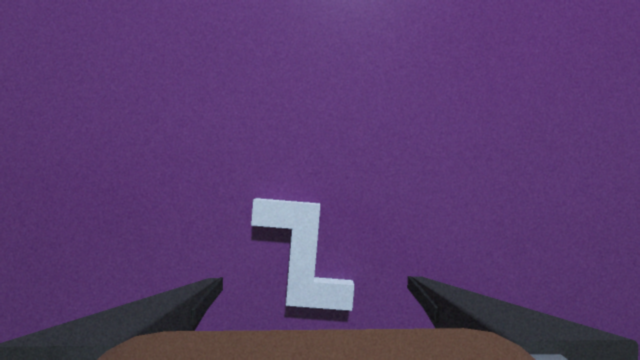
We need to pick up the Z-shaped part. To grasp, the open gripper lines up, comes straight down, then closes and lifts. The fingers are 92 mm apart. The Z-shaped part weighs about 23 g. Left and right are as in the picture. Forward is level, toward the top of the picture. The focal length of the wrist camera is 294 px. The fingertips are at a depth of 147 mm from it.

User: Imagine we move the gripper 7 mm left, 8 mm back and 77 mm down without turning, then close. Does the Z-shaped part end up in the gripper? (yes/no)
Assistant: yes

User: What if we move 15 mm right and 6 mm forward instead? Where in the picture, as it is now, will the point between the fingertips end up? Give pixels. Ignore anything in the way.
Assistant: (345, 270)

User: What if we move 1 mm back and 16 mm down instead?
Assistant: (315, 273)

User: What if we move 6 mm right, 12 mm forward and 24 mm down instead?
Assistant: (325, 246)

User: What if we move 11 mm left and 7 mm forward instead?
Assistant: (292, 269)
